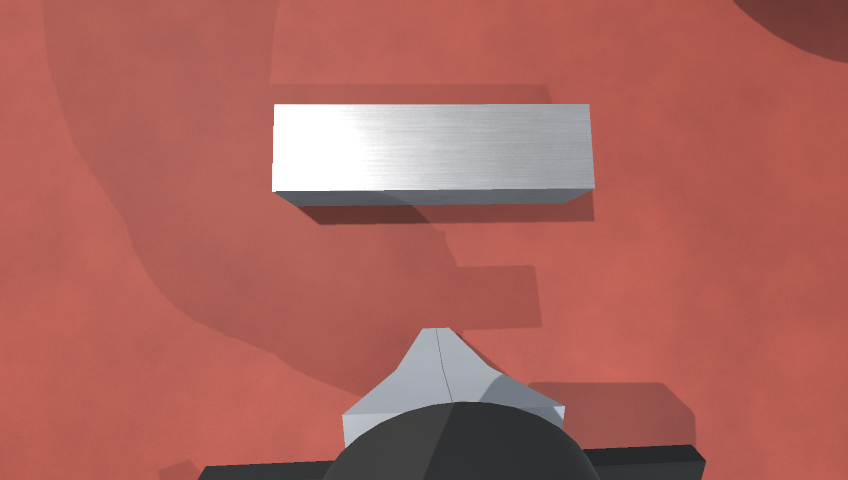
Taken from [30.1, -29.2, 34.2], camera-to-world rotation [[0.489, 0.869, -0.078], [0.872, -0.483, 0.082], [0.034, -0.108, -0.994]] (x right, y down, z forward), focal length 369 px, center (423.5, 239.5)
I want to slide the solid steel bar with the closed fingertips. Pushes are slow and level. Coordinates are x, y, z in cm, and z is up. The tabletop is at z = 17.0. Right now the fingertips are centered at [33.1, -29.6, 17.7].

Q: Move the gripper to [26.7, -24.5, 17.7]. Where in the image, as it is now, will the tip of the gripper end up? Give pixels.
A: [464, 165]

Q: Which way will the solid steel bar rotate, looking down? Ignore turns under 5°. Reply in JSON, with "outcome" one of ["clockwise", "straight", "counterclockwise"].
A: {"outcome": "counterclockwise"}

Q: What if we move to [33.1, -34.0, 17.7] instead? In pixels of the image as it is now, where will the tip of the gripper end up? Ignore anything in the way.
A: [347, 396]
